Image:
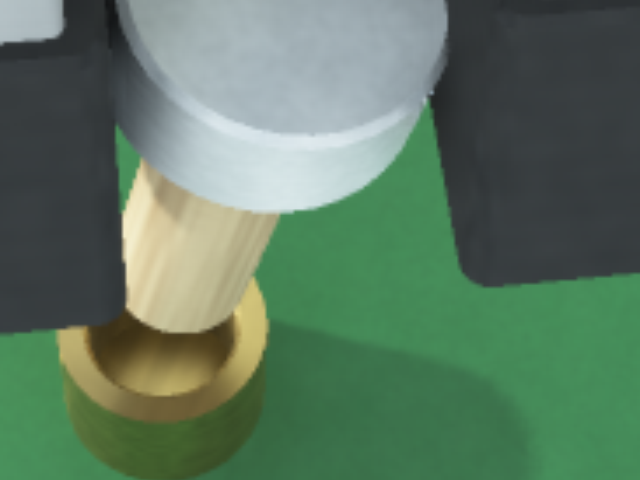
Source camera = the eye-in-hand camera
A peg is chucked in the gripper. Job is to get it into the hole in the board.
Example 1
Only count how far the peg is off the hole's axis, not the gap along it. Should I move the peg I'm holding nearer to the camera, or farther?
I should move it farther.
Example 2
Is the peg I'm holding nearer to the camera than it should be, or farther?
It's nearer than it should be.
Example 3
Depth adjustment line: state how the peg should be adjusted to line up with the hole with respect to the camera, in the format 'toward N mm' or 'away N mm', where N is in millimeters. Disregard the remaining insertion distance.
away 1.0 mm
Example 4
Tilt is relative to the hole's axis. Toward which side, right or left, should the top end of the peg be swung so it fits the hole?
left
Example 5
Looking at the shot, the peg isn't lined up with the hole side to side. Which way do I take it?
Left
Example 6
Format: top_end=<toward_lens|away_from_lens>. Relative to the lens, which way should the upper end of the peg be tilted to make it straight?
top_end=away_from_lens
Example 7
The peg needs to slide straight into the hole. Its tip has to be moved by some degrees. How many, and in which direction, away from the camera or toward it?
3 degrees, toward the camera.
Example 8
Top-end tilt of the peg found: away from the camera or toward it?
The top end is tilted 3° toward the camera.
